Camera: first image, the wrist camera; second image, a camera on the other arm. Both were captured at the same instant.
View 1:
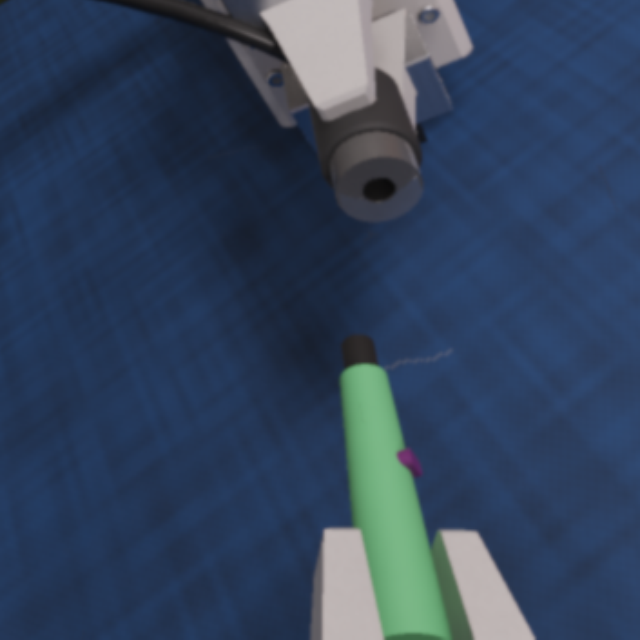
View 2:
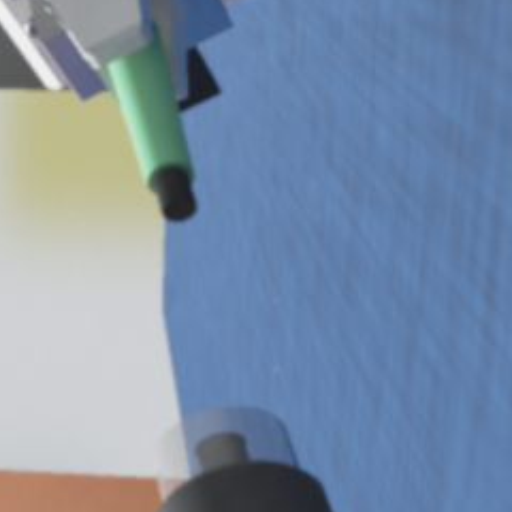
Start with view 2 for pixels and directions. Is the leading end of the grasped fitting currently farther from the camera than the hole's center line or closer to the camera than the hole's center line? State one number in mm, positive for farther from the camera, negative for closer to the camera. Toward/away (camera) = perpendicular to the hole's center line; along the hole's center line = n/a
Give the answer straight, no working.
-8.2

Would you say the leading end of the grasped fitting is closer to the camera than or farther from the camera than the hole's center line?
Closer

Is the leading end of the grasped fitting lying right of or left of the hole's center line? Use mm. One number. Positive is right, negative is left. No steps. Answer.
3.4

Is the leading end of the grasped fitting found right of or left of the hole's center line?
Right

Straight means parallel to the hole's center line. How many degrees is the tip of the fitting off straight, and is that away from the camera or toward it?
2°, away from the camera

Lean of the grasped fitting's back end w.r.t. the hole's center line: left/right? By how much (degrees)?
2 degrees right
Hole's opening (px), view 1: [379, 190]
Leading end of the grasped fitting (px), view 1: [357, 343]
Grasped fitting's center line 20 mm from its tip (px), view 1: [383, 496]
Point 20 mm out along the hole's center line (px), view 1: [407, 290]
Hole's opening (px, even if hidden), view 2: [220, 447]
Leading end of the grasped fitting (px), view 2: [179, 210]
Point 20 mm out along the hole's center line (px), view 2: [175, 292]
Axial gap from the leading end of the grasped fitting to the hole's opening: 25.0 mm
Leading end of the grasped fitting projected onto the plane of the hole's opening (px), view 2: [239, 395]
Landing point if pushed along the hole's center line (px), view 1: [331, 212]

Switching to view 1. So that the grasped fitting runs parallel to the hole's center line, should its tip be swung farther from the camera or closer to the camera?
Farther

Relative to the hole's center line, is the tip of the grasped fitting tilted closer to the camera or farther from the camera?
Closer

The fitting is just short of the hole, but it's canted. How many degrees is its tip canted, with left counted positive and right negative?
-2°

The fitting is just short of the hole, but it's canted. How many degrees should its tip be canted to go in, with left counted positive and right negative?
+2°
